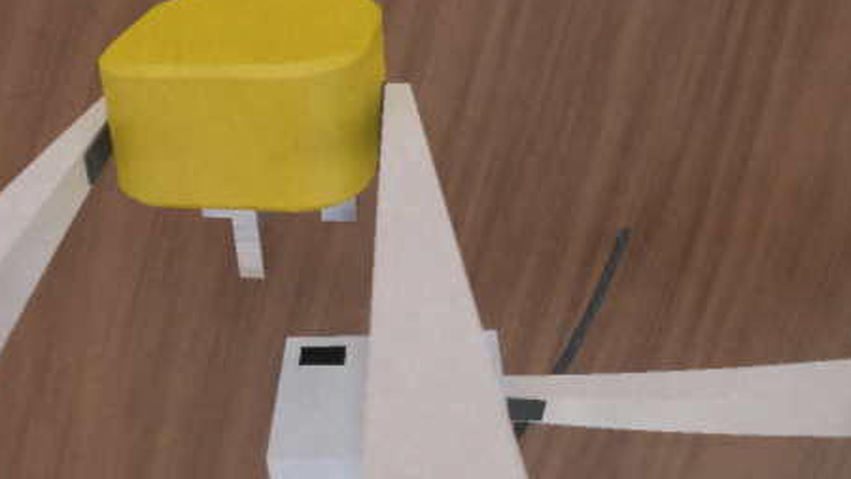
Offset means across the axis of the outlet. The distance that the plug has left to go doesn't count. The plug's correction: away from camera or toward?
Toward the camera.

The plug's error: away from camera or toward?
Away from the camera.

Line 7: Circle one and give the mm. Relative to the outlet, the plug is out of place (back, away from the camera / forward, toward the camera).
Back, away from the camera, 28.1 mm

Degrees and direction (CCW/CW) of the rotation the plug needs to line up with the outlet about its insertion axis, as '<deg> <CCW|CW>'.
6 CCW

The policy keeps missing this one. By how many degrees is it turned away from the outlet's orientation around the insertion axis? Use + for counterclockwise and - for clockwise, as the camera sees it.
-6°

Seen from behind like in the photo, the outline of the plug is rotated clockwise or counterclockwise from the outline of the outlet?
clockwise

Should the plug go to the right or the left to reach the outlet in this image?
The right
